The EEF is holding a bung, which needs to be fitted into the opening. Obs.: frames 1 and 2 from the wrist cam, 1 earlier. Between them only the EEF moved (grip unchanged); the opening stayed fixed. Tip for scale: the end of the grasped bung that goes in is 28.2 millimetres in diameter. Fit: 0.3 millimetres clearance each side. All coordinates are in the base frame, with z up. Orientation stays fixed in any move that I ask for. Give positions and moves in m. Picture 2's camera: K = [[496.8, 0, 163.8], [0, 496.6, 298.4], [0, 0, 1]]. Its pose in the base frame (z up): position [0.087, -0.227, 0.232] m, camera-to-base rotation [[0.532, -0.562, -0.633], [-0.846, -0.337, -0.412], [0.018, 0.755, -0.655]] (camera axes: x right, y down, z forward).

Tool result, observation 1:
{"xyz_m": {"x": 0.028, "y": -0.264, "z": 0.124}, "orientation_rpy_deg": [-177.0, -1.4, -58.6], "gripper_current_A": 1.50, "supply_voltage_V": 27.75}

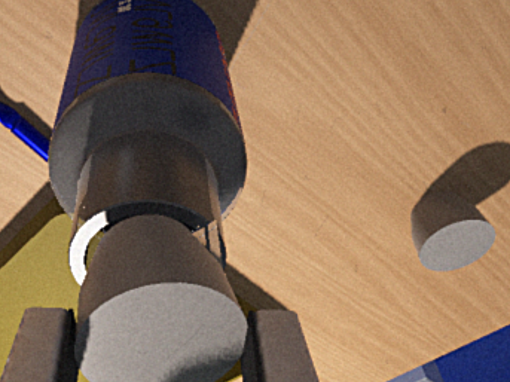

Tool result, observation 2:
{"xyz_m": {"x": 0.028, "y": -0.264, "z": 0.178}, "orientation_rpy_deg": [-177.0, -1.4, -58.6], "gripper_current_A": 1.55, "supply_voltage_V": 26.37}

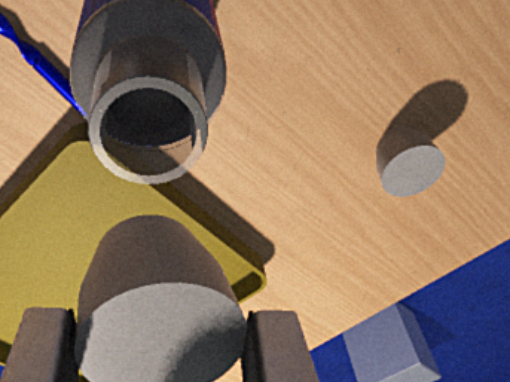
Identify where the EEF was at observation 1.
{"x": 0.028, "y": -0.264, "z": 0.124}
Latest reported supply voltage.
26.37 V
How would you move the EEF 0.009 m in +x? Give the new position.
{"x": 0.037, "y": -0.264, "z": 0.178}
